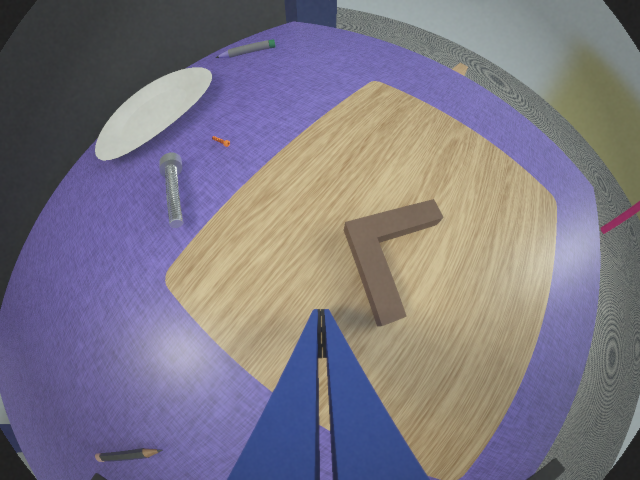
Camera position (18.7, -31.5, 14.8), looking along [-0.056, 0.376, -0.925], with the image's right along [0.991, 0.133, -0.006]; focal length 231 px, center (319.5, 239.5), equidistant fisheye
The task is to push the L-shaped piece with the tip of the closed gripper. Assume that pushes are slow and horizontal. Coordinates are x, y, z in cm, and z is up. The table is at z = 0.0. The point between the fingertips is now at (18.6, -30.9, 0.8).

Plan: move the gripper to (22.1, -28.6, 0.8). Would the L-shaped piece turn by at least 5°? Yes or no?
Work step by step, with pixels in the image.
The push goes from (321, 320) to (382, 288).
In the image, it goes mostly right.
The center of mass is at (388, 246).
The push's line passes below the center of mass.
Pushing right, below the center of mass, turns it counterclockwise.
Answer: Yes

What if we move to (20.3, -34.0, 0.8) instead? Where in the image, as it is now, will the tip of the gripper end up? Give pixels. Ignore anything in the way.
(342, 374)
